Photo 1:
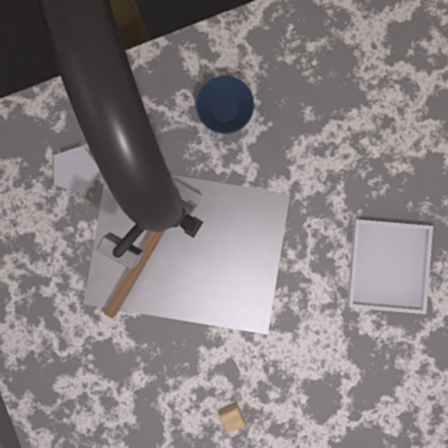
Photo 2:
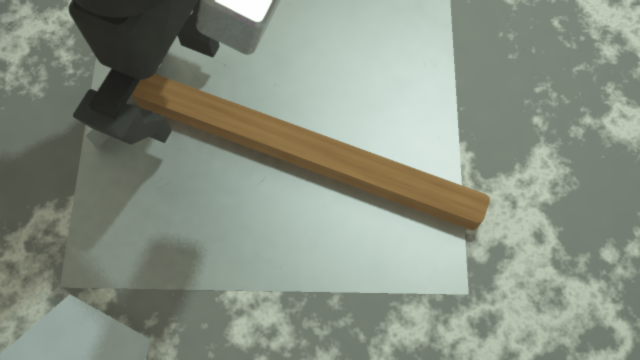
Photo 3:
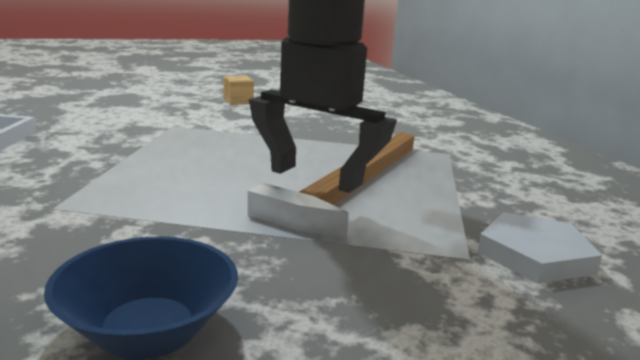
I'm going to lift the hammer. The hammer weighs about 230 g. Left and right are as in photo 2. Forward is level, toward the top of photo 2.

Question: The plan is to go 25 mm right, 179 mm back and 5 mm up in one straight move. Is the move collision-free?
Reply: Yes.
